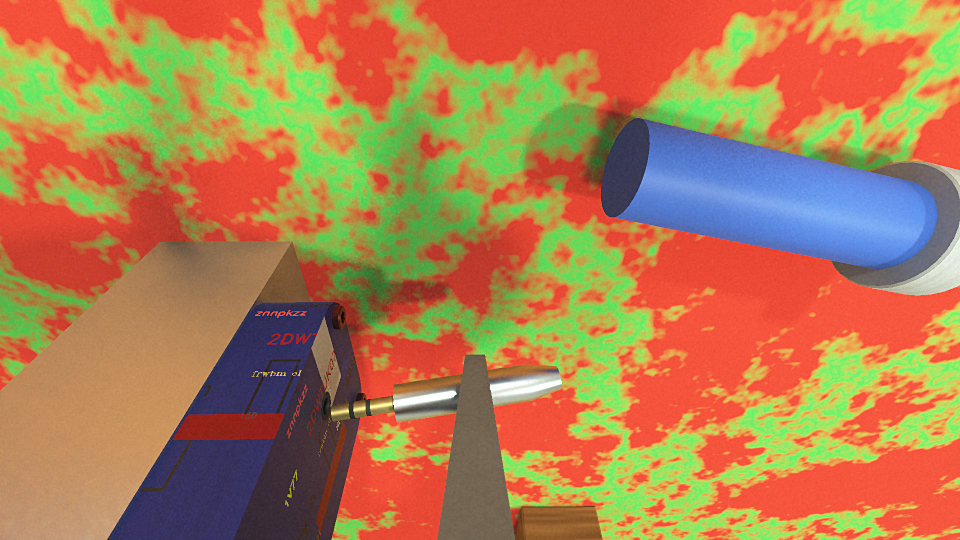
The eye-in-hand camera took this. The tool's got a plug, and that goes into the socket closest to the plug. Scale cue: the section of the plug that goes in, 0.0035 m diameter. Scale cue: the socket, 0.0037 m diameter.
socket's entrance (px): (325, 406)
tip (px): (330, 413)
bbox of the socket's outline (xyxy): [322, 397, 328, 415]
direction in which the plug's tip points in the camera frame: [-0.99, 0.13, -0.10]
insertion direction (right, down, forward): [-1.00, 0.01, -0.01]
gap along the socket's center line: 1.8 mm
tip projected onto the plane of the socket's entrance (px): (322, 413)
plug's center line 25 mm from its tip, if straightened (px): (446, 412)
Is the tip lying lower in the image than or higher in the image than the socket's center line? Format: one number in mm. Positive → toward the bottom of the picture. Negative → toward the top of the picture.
1.5
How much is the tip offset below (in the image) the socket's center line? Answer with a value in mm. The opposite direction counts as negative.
1.5
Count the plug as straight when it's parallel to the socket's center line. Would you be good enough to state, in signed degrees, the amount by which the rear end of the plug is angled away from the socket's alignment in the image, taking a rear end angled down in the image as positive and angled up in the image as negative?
-8°
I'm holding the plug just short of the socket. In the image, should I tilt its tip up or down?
Up
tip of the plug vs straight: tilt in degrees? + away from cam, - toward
-3°
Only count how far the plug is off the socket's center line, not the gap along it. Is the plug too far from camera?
No
